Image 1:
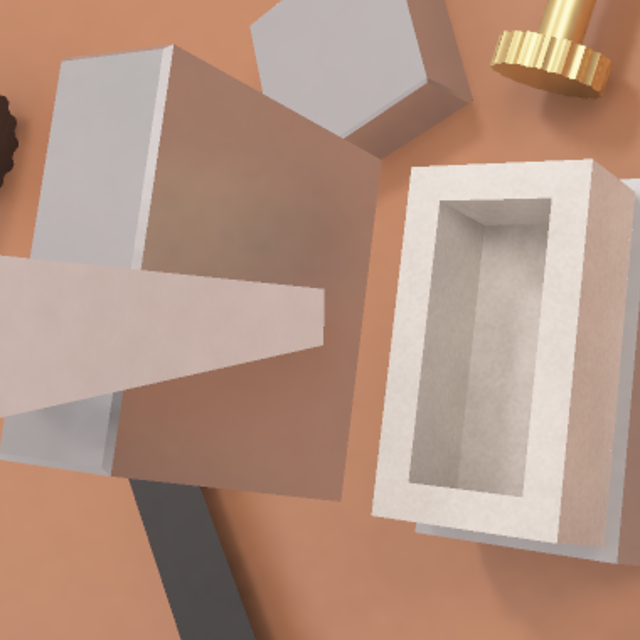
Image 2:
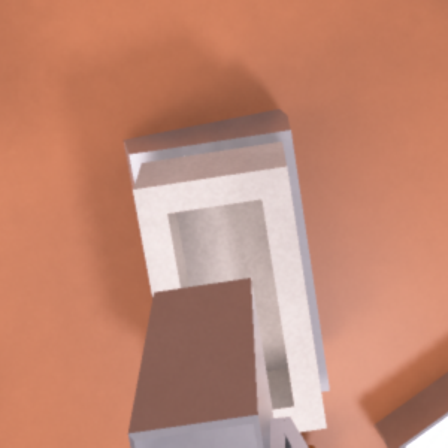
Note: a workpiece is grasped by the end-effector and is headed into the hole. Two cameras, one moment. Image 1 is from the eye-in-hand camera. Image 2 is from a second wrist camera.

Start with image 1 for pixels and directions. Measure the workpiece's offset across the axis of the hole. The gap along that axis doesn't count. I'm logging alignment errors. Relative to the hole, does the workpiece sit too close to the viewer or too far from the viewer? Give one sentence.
It sits too close to the viewer.
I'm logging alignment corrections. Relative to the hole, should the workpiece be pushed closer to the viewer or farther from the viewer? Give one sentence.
It should be pushed farther from the viewer.
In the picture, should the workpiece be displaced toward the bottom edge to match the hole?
No
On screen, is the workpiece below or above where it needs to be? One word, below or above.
below
